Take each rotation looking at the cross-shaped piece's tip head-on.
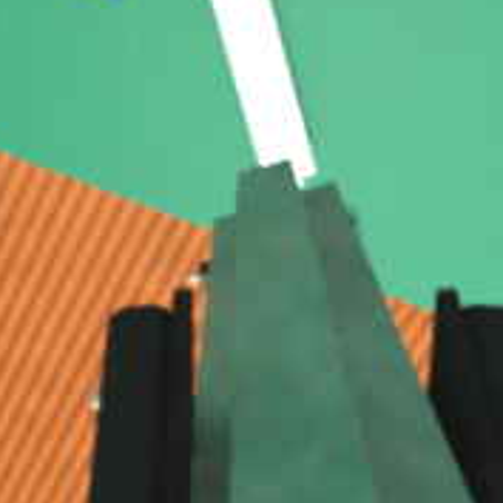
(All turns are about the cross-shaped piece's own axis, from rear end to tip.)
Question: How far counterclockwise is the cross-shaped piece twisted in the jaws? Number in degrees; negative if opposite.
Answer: -17.1

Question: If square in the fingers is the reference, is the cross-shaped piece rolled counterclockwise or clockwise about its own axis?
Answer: Clockwise
